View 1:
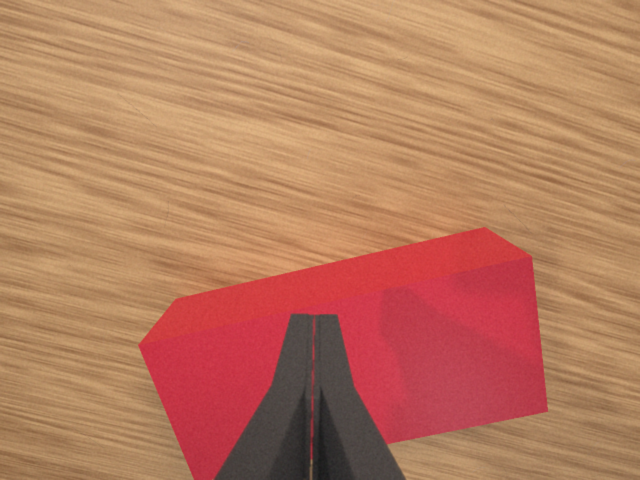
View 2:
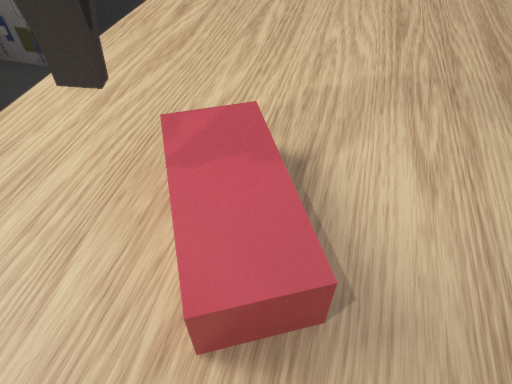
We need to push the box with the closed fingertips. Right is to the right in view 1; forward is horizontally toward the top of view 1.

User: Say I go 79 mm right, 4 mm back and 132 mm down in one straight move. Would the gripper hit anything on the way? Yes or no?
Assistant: Yes
